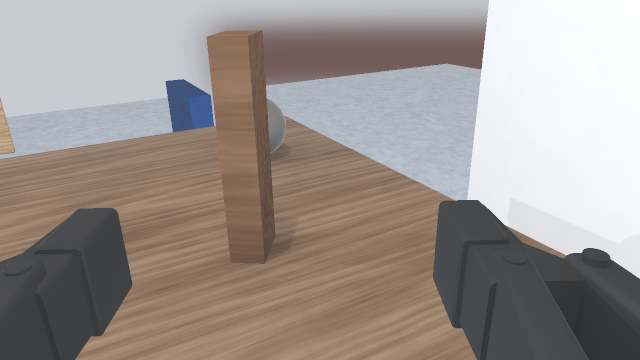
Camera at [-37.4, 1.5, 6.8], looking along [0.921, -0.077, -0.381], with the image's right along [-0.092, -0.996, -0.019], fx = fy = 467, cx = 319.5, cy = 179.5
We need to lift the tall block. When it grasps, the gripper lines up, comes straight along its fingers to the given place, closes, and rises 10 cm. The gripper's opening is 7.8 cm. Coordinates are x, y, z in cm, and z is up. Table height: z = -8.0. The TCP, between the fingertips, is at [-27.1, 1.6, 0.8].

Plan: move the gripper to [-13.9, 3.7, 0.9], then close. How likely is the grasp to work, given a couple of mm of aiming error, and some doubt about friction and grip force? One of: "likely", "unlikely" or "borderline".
unlikely

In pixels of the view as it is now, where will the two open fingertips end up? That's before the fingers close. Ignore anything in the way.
[159, 115] and [313, 112]

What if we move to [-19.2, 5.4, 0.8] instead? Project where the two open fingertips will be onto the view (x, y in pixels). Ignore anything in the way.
[85, 154] and [280, 150]

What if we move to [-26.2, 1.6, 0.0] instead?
[141, 255] and [424, 249]

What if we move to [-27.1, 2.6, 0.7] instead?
[87, 253] and [398, 246]

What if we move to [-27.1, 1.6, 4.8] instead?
[93, 89] and [448, 82]

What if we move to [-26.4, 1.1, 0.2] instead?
[156, 252] and [443, 246]

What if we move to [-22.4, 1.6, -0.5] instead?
[171, 213] and [390, 208]

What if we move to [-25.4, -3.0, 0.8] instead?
[305, 209] and [571, 203]

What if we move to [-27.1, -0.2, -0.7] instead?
[206, 290] and [498, 284]
